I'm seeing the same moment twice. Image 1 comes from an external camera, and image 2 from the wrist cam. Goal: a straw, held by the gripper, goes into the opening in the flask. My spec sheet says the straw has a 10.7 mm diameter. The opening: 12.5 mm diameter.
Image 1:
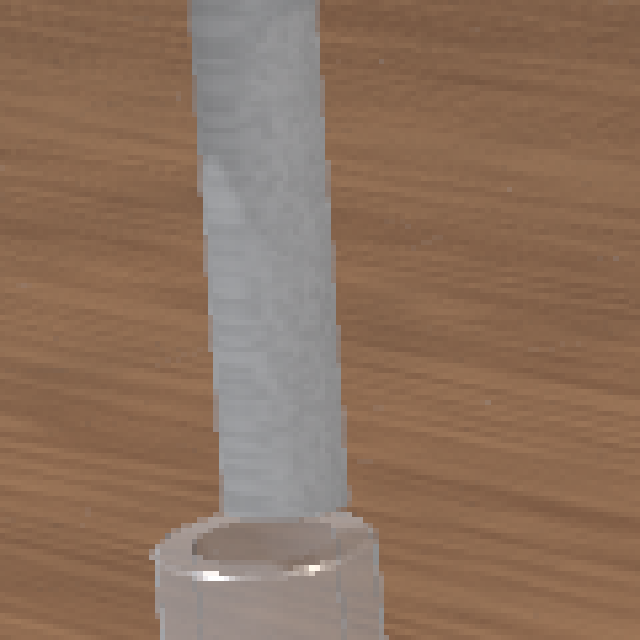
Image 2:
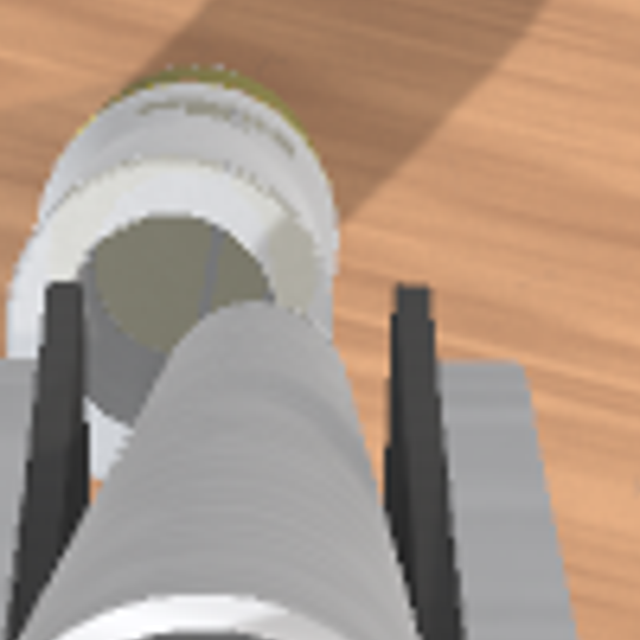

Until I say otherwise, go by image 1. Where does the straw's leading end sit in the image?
(285, 505)
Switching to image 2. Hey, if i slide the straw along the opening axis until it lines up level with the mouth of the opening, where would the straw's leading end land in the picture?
(254, 386)
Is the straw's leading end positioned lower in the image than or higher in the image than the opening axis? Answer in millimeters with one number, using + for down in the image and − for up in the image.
3
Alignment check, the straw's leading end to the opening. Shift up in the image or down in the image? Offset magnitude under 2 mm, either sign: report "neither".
Up
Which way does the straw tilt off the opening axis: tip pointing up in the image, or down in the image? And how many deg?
4.0° down
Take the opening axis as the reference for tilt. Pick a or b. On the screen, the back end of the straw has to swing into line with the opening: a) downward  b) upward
a
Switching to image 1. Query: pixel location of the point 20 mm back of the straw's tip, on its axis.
(270, 271)
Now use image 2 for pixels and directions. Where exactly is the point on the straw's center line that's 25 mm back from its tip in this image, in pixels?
(249, 457)
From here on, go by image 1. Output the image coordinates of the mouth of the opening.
(264, 540)
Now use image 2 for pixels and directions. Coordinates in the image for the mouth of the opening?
(169, 324)
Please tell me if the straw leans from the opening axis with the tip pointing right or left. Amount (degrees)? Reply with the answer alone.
1.0° right
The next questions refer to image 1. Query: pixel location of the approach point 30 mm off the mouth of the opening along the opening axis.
(232, 199)
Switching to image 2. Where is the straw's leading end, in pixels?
(255, 401)
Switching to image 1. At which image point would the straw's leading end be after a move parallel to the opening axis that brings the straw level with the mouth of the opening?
(290, 558)
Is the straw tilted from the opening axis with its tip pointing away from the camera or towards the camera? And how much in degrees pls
3.8° towards
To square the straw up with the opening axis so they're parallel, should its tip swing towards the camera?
No
